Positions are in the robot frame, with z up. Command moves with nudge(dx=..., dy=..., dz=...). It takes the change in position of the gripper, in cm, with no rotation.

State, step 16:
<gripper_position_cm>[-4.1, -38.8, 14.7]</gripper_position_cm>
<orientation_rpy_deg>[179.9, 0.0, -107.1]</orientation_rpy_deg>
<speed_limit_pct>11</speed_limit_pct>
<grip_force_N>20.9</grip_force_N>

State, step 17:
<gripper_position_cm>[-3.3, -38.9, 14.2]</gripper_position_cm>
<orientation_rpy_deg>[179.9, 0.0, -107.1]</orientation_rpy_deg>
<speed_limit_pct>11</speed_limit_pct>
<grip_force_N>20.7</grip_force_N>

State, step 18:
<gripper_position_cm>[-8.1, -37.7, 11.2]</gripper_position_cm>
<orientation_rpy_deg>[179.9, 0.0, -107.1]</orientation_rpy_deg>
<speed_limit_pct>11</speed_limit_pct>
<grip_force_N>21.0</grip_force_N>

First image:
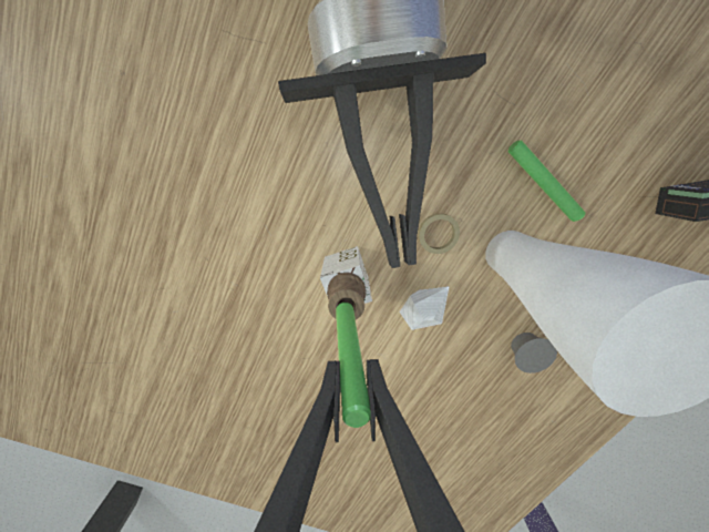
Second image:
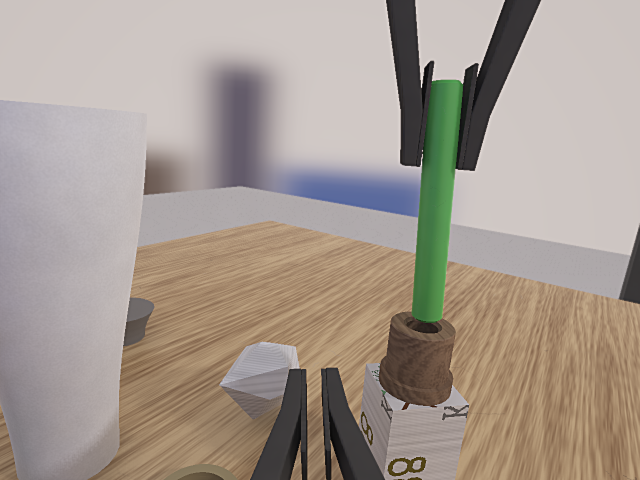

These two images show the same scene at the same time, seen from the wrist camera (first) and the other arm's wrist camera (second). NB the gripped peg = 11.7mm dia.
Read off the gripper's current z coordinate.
11.2
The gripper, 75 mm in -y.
nudge(dx=0.0, dy=-7.5, dz=0.0)
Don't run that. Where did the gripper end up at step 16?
[-4.1, -38.8, 14.7]
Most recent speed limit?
11%
